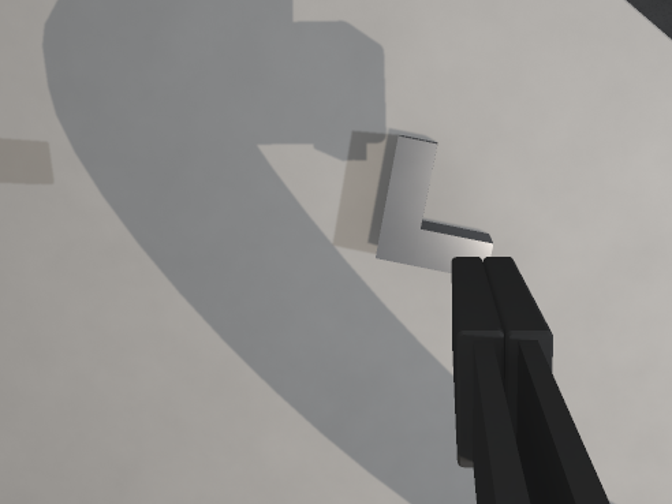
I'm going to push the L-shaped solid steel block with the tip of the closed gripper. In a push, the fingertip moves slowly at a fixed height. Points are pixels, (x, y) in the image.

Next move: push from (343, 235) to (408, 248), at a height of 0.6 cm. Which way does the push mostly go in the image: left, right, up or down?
right

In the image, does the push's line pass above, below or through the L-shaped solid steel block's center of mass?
Below it

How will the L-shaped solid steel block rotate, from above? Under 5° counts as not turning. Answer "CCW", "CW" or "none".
CCW
